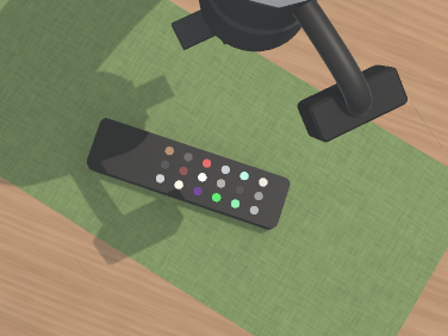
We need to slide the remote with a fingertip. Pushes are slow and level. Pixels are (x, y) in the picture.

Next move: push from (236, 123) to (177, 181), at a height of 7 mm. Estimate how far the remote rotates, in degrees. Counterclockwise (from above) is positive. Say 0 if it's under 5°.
0
